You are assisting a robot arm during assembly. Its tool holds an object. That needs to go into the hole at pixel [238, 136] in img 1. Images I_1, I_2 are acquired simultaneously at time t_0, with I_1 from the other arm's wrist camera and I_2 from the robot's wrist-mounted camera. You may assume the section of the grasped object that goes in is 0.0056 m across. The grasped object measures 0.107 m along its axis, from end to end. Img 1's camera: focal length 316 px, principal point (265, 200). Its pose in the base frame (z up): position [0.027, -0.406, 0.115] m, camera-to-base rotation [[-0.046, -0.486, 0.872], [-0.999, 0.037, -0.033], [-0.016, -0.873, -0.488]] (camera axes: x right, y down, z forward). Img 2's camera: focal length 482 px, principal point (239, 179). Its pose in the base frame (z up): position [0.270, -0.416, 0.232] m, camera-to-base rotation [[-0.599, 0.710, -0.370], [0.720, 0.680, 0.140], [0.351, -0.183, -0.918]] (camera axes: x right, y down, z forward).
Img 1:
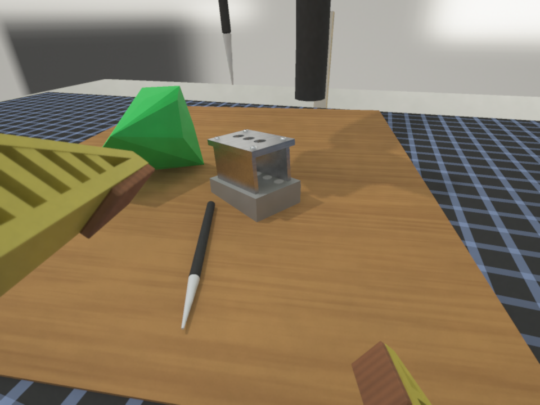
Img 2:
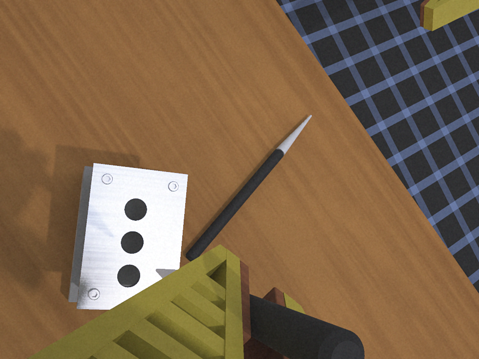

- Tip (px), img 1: (232, 84)
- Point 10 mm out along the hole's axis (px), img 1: (236, 122)
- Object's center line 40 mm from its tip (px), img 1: (224, 15)
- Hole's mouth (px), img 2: (128, 275)
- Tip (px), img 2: (157, 270)
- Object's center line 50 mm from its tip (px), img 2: (200, 290)
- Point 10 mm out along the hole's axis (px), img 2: (132, 278)
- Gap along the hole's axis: 36.0 mm
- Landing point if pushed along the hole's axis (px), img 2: (139, 261)
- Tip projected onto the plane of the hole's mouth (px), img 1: (238, 138)
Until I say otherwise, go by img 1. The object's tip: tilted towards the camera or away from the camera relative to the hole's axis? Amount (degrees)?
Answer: 0 degrees
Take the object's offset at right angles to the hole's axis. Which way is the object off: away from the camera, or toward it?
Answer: toward
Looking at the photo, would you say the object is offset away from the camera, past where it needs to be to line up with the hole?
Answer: No
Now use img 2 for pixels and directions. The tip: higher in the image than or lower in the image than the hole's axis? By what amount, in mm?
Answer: Higher, 5.2 mm
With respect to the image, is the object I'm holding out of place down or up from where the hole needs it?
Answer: up
